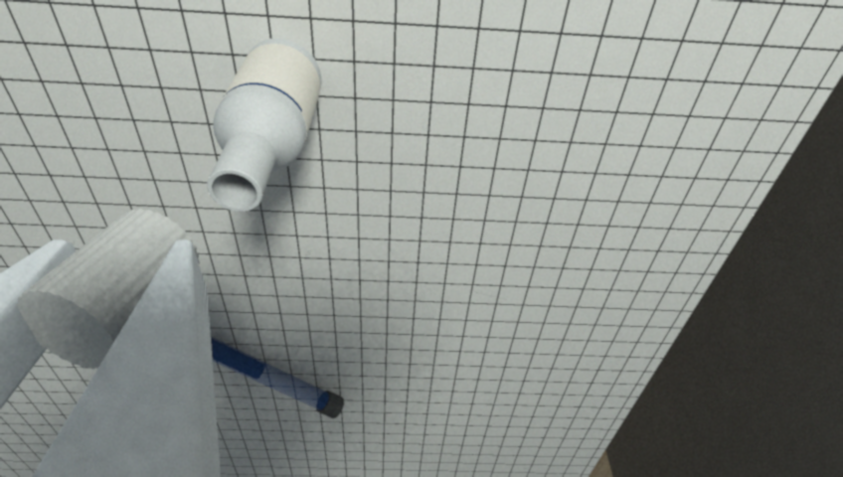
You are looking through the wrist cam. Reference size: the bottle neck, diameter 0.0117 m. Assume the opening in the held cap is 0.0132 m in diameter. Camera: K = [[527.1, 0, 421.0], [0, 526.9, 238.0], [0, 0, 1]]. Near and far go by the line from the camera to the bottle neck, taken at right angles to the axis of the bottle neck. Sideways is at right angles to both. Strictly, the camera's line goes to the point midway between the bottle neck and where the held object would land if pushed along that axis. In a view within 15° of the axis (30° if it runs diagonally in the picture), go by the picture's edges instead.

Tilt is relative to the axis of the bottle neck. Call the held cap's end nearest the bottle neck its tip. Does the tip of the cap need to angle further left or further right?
Further left

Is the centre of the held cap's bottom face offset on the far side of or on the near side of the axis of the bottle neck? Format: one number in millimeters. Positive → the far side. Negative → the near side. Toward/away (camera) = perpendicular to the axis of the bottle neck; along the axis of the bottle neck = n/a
11.6

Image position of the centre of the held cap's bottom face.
[158, 246]

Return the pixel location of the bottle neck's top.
[234, 191]

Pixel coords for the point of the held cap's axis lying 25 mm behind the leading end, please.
[67, 331]

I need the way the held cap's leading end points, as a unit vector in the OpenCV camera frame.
[0.22, -0.56, 0.79]

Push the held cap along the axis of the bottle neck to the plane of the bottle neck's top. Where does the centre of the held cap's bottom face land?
[178, 209]

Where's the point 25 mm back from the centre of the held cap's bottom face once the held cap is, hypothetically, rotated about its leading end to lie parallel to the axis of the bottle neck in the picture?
[105, 345]
